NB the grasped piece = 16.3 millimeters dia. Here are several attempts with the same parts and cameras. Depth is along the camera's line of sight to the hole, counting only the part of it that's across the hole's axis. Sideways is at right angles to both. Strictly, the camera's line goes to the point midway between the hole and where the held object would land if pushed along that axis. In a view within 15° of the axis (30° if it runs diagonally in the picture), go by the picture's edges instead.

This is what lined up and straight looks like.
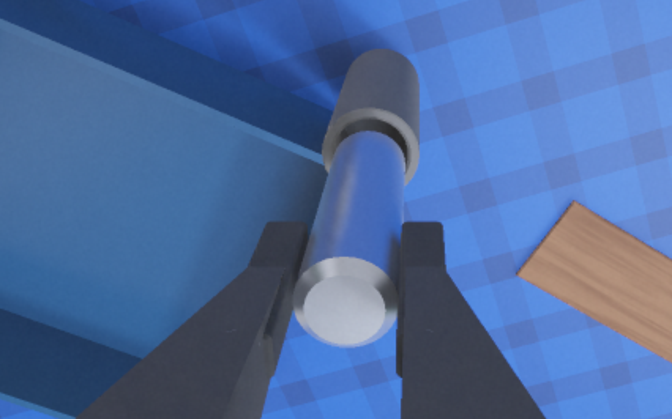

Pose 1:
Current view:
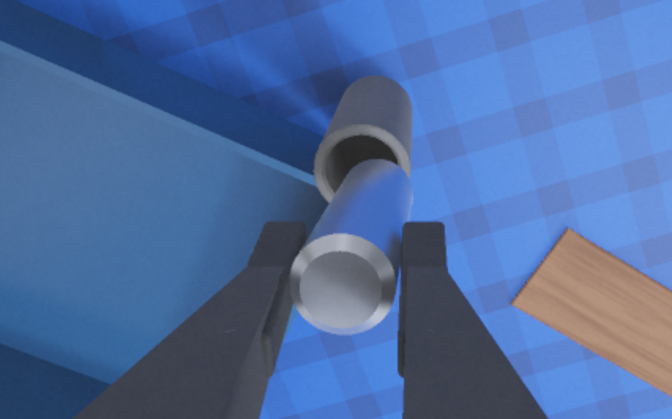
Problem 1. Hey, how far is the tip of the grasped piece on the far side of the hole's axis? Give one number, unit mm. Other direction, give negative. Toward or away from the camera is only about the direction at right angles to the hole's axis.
3
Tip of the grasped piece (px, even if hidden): (378, 191)
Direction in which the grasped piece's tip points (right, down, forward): [0.02, -0.21, 0.98]

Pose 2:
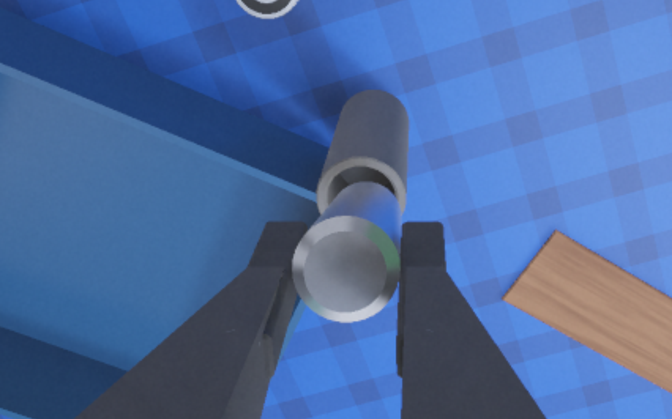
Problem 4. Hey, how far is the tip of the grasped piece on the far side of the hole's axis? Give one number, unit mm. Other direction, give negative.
-3
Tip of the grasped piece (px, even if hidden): (366, 215)
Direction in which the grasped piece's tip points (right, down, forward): [-0.04, -0.08, 1.00]

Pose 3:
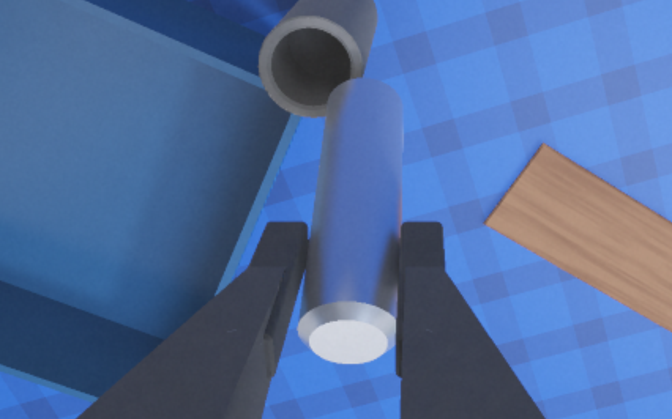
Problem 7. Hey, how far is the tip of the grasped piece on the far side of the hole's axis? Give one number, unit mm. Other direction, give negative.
2
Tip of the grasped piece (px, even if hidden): (365, 102)
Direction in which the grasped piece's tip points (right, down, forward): [-0.02, -0.69, 0.72]

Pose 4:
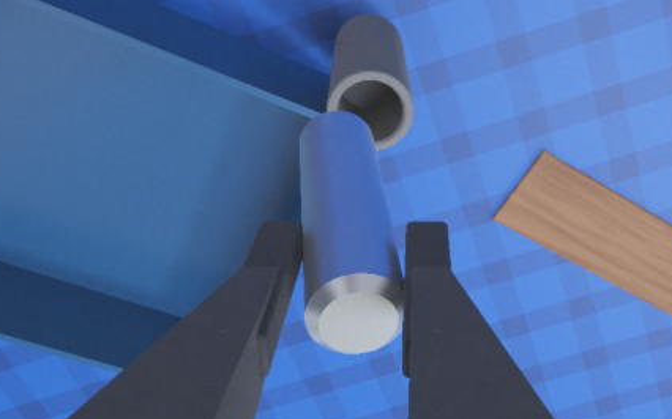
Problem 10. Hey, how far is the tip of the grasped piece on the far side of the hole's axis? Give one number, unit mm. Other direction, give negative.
-4
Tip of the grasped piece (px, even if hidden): (336, 139)
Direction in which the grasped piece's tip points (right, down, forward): [-0.17, -0.50, 0.85]

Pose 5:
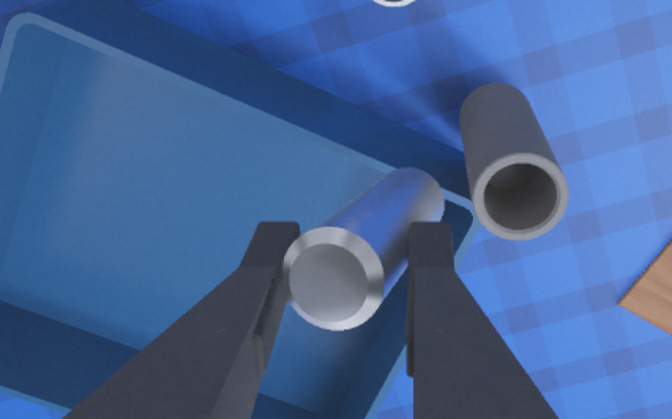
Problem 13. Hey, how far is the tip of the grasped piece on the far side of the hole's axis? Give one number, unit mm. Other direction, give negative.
-5
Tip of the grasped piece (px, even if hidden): (410, 200)
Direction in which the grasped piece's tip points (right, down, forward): [0.18, -0.16, 0.97]

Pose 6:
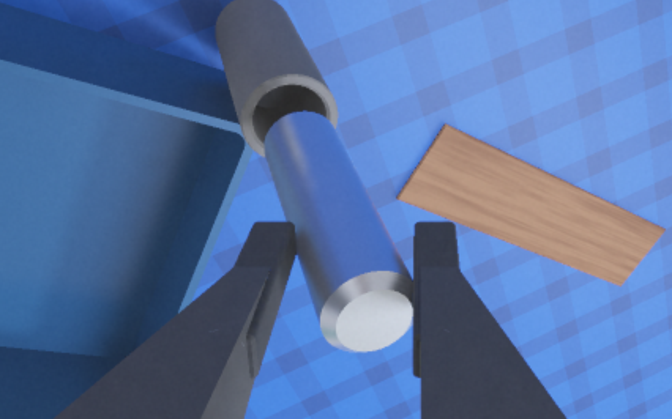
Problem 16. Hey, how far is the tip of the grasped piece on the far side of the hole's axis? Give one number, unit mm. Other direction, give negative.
0
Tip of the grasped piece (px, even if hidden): (299, 140)
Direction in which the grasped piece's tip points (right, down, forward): [-0.34, -0.49, 0.80]

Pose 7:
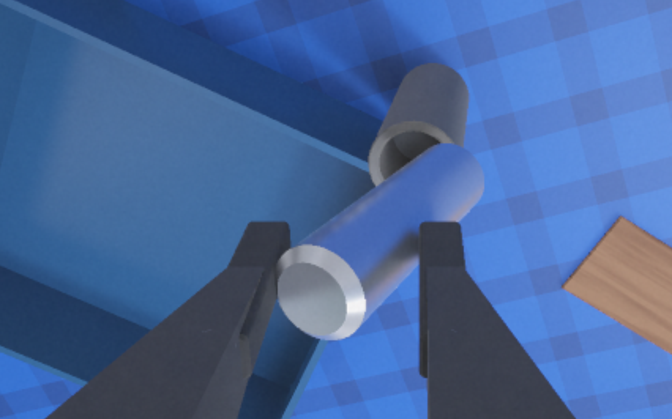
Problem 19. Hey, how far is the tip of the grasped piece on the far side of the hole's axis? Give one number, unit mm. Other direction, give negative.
-5
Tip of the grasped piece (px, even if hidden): (452, 175)
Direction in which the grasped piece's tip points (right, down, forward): [0.38, -0.31, 0.87]
